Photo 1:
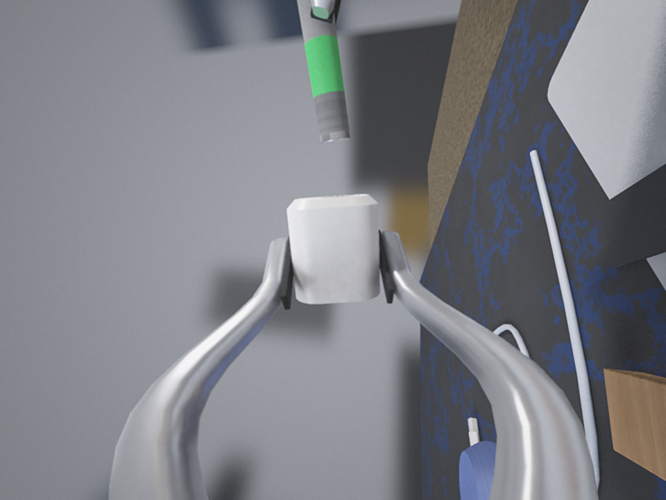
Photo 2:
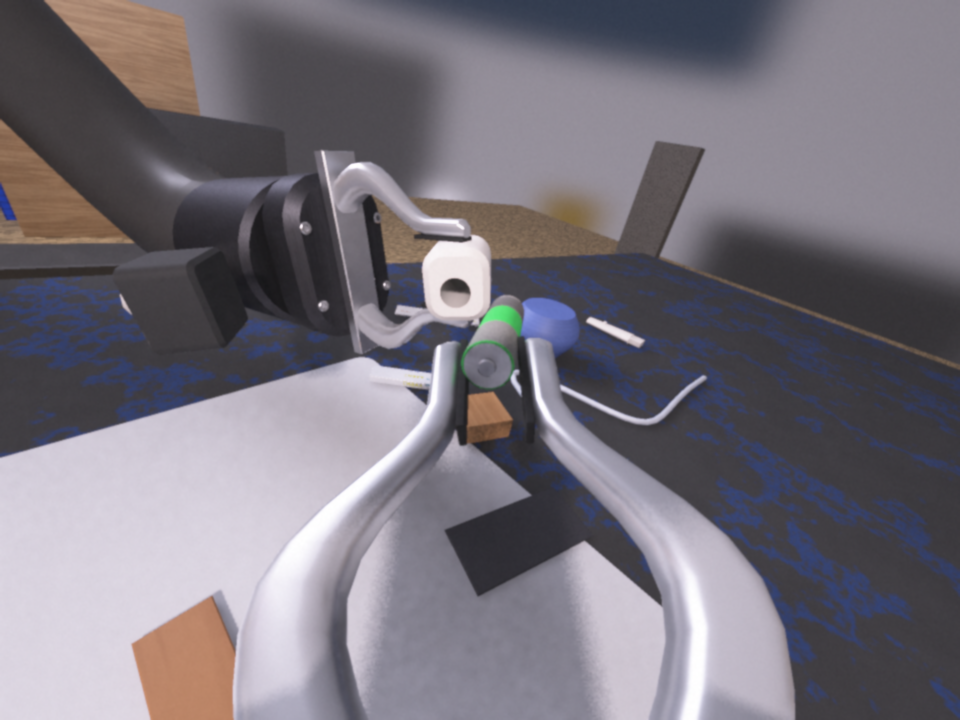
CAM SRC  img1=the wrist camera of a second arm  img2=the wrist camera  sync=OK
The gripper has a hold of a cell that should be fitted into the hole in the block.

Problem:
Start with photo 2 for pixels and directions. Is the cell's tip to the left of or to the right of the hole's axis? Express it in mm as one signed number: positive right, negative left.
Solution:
+17.7
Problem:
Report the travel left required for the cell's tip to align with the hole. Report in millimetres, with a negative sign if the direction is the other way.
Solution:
+17.7
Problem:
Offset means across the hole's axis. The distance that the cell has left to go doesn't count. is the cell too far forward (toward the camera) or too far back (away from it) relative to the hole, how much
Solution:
too far forward, 2.3 mm
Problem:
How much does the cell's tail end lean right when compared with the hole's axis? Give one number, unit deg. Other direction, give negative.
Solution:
-7
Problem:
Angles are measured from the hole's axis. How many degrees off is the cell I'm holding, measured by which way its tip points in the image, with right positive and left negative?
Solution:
7°
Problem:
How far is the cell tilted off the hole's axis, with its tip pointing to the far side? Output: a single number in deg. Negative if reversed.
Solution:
+5
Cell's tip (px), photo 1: (335,140)
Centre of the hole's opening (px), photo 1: (338,196)
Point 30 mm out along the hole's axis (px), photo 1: (331,85)
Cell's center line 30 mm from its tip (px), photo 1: (320,38)
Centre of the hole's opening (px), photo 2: (455,293)
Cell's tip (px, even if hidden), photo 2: (507,312)
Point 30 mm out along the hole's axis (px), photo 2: (444,324)
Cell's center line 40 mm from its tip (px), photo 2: (490,359)
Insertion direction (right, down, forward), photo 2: [0.04, -0.45, 0.89]
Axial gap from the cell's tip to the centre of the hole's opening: 18.9 mm
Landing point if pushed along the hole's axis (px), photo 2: (506,293)
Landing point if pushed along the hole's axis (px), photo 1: (339,195)
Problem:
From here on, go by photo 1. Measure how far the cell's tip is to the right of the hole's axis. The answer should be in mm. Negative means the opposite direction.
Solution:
+0.3
